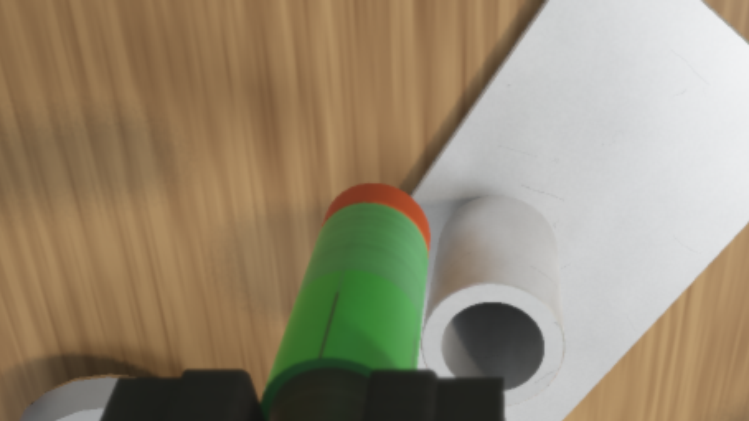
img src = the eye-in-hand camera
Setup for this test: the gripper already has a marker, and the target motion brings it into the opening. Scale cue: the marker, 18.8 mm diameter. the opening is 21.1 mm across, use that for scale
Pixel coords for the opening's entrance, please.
(493, 348)
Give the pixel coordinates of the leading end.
(377, 232)
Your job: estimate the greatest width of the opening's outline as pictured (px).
103 px
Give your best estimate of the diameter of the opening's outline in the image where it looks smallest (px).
90 px
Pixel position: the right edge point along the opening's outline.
(543, 357)
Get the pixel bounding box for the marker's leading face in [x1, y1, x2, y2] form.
[330, 186, 424, 275]
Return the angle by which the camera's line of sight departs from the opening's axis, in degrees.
30 deg
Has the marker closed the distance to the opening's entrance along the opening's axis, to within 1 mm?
No
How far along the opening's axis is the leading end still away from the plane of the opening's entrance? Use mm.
6.7 mm
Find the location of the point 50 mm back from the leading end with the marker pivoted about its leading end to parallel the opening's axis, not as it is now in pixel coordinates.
(328, 382)
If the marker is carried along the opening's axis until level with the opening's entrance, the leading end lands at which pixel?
(382, 217)
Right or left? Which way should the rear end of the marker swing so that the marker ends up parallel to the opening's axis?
Left
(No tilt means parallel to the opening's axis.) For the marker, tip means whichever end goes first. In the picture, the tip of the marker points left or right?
left
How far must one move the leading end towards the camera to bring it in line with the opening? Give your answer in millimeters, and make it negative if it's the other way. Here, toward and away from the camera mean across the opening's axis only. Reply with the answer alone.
-23.1
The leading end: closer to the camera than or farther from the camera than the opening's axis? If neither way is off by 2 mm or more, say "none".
Closer
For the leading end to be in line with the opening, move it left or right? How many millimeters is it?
Right, 25.0 mm
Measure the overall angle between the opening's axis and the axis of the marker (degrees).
2 deg
